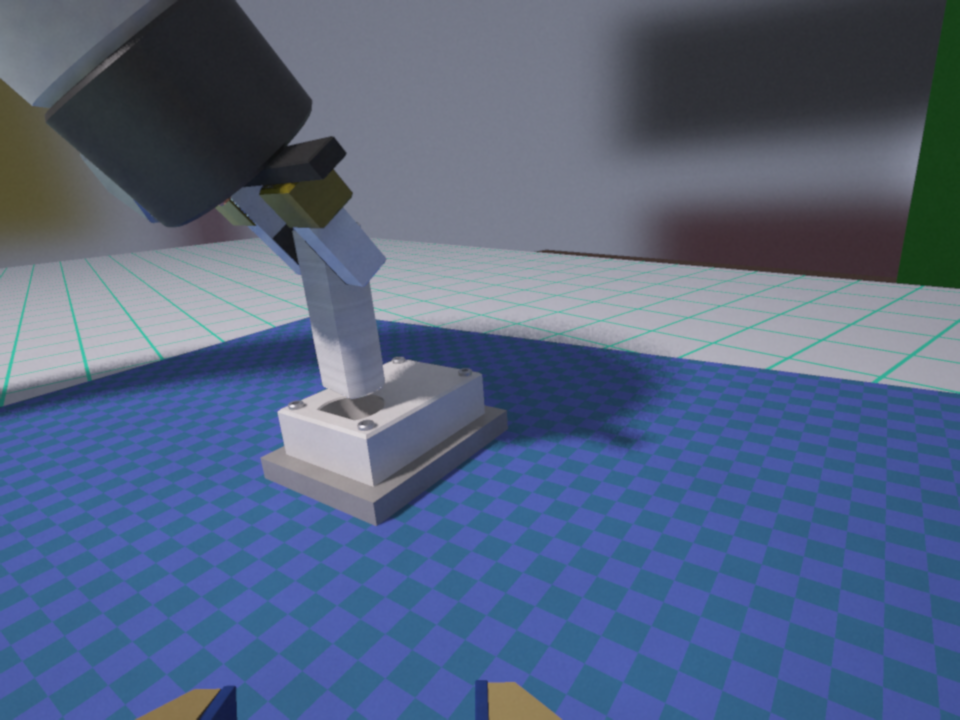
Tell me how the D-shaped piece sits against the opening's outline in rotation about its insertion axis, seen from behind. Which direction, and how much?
Clockwise, 12 degrees

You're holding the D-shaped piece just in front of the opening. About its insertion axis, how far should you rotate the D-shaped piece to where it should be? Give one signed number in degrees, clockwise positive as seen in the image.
-12°

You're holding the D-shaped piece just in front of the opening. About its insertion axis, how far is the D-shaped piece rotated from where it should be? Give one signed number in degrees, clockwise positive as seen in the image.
+12°

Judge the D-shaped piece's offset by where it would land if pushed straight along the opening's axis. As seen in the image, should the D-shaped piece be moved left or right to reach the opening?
Left

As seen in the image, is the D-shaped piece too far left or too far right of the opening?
Too far right
